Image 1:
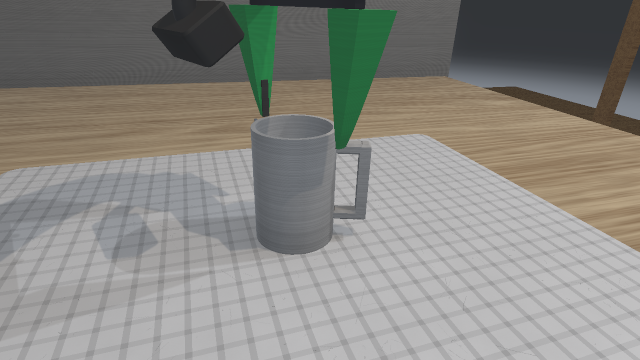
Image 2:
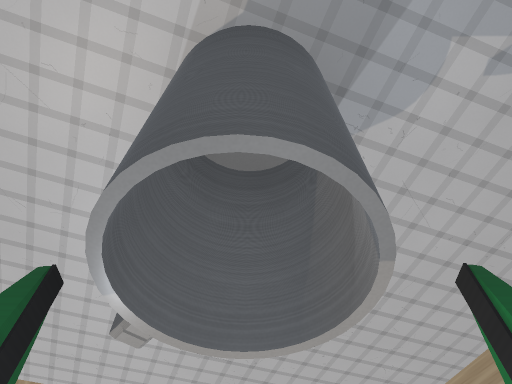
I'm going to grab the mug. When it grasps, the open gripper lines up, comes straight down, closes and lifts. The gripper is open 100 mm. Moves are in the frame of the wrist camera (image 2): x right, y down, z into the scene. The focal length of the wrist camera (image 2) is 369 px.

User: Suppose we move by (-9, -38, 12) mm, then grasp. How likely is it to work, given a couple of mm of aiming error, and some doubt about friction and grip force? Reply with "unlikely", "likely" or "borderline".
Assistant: likely

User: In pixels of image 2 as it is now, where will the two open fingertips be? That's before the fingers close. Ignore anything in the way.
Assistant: (52, 129) and (404, 128)

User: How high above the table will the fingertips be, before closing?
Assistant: 62 mm

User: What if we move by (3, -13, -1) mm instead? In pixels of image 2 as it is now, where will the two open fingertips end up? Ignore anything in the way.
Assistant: (69, 220) and (472, 219)

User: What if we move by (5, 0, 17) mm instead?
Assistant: (108, 260) and (443, 259)

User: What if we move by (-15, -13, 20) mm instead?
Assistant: (44, 216) and (371, 215)
